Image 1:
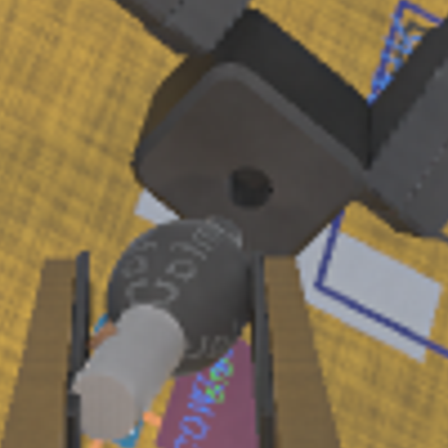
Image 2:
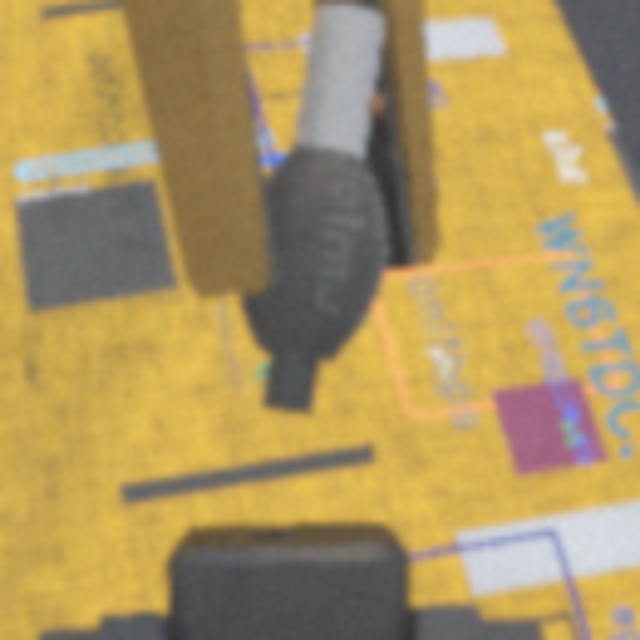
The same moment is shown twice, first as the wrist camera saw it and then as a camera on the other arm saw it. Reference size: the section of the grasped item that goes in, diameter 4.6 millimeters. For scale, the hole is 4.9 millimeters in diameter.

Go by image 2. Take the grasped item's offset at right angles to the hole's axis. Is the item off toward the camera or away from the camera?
away from the camera
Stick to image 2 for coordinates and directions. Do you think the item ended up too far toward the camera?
No
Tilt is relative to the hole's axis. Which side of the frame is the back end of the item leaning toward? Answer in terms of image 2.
Right
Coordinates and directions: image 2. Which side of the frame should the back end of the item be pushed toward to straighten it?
Left
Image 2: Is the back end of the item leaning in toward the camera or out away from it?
away
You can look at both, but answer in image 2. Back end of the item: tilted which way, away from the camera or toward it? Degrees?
Away from the camera, 2°
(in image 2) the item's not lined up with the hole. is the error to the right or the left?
to the right
